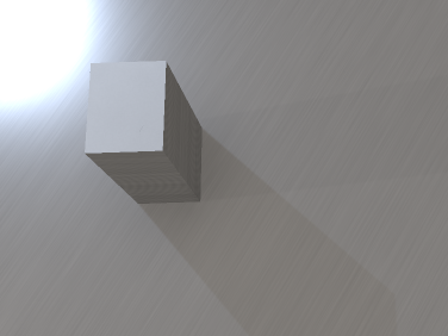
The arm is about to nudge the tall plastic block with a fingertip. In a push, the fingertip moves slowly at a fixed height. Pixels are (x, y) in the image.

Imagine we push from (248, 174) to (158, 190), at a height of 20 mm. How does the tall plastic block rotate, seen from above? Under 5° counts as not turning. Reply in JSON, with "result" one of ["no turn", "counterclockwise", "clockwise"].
{"result": "clockwise"}
